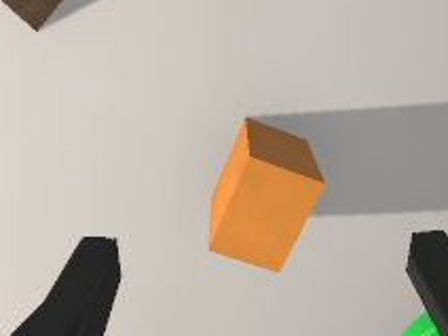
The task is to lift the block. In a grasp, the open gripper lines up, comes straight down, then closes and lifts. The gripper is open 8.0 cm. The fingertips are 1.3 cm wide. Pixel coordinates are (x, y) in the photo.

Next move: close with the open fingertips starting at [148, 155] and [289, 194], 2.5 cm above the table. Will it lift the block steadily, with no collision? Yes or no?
No
